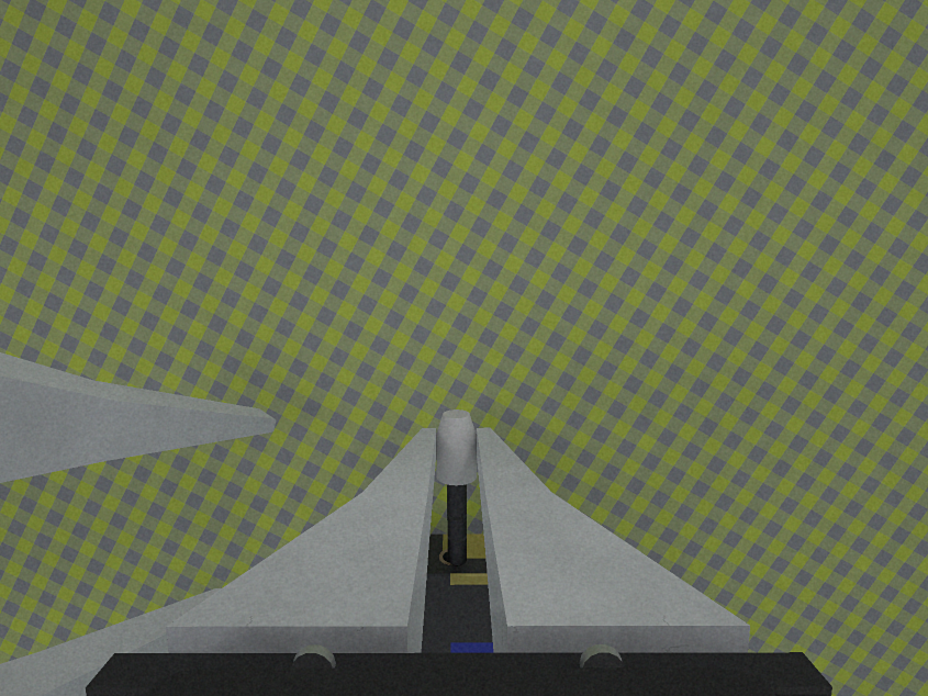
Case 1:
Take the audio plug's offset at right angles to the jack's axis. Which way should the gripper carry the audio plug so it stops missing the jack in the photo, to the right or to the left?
It should carry it to the left.

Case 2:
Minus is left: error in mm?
1.5 mm

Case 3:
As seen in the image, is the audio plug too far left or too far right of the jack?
Too far right

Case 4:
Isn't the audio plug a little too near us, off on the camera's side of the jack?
Yes

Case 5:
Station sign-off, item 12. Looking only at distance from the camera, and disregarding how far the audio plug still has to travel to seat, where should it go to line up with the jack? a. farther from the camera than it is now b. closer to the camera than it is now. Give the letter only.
a

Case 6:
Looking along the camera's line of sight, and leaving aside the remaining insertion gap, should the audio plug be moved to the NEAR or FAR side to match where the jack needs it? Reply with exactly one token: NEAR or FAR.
FAR
